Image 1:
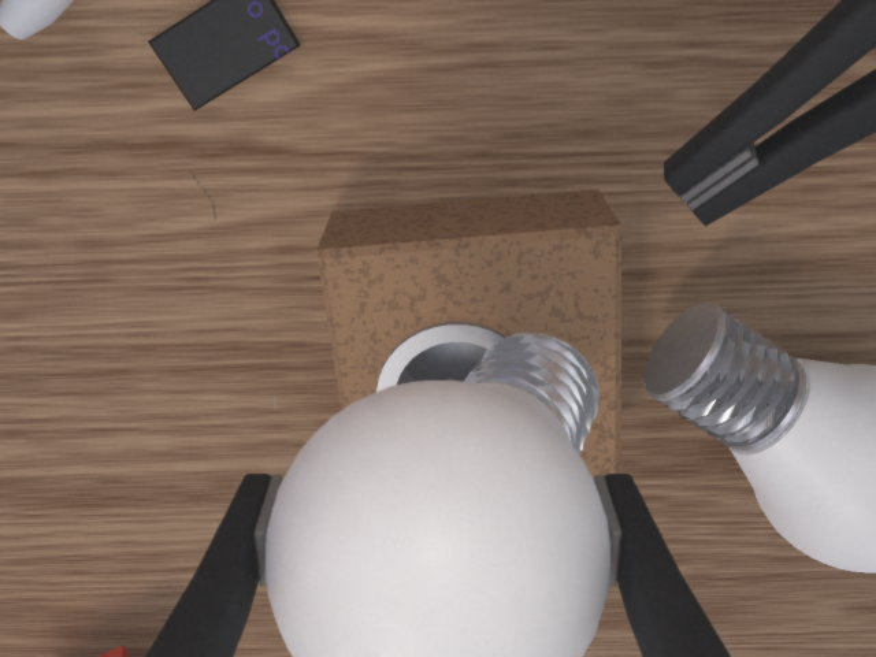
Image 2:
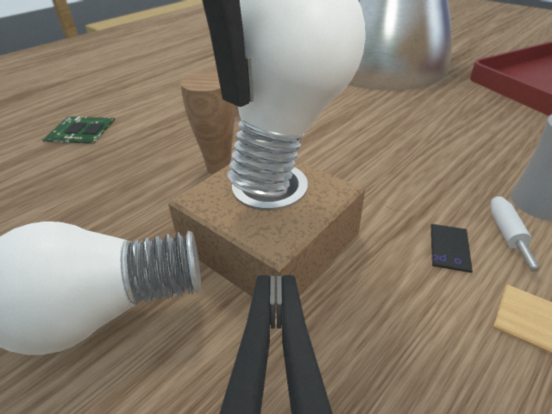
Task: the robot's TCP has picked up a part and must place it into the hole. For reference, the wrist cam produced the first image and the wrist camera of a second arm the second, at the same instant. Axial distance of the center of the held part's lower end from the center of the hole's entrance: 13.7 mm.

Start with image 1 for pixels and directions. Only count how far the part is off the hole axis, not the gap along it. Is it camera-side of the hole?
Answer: Yes.

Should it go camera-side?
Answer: No.

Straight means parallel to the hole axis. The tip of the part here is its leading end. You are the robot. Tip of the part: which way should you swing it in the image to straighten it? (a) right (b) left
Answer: b

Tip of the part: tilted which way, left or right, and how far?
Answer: 20.8° to the right

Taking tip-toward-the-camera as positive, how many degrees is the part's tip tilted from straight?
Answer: -4.7 degrees
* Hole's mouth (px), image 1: (456, 397)
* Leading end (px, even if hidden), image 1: (538, 387)
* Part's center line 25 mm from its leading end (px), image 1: (501, 447)
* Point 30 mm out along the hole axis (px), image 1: (459, 474)
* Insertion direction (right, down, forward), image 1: [0.00, -0.41, 0.91]
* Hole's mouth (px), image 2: (269, 183)
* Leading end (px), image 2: (257, 183)
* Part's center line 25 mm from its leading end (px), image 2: (272, 125)
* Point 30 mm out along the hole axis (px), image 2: (267, 126)
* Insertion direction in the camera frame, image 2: [0.03, 0.77, 0.64]
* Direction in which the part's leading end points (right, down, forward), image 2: [-0.25, 0.87, 0.42]
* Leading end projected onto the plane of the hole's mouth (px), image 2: (259, 209)
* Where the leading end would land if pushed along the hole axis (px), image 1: (531, 357)
